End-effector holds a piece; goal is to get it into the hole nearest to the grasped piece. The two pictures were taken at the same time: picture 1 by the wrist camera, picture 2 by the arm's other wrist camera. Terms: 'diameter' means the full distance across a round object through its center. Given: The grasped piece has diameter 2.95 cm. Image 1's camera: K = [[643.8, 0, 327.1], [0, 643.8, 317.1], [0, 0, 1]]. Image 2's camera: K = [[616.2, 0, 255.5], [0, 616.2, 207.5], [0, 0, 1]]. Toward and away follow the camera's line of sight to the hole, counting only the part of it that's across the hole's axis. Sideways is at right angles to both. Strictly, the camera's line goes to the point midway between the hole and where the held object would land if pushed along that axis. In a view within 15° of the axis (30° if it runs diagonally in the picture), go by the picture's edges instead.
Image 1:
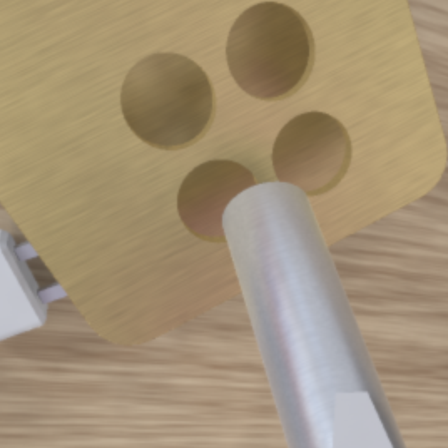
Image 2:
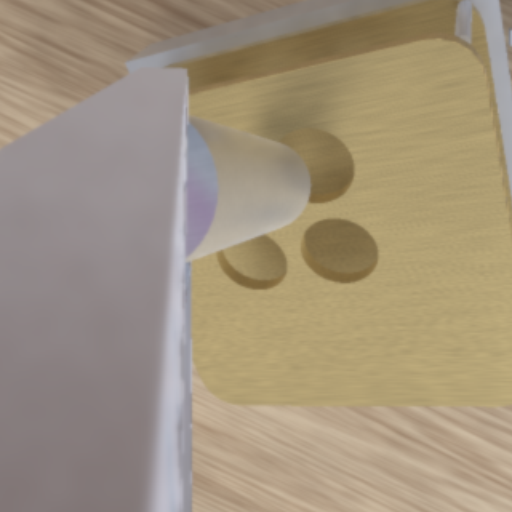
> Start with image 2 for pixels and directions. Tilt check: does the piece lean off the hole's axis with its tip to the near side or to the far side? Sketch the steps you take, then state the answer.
Tip at (266, 185)
50 mm back along its center line: (223, 186)
If it were straight, that would be at (214, 277)
The difference has a component of 68.4 px to the near side
At about 2.97 px/mm, that's 68.4 / 2.97 = 23.0 mm
Its rear end leans asin(23.0 / 50) = 27° that way, so its tip points to the far side
So: far side

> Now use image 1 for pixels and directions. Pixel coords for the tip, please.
(266, 214)

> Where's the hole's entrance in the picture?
(220, 202)

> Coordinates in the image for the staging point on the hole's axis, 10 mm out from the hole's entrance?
(226, 211)

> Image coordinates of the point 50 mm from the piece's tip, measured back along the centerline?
(310, 341)

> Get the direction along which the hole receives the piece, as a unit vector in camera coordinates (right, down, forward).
[-0.34, -0.44, 0.83]

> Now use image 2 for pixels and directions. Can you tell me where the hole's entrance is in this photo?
(312, 167)

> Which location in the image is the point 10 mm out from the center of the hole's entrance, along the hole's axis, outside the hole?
(306, 180)

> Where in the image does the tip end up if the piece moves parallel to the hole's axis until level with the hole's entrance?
(280, 161)

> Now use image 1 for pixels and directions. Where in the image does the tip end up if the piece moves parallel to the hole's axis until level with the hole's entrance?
(253, 198)

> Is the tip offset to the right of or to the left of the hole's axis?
right

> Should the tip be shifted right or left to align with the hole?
left
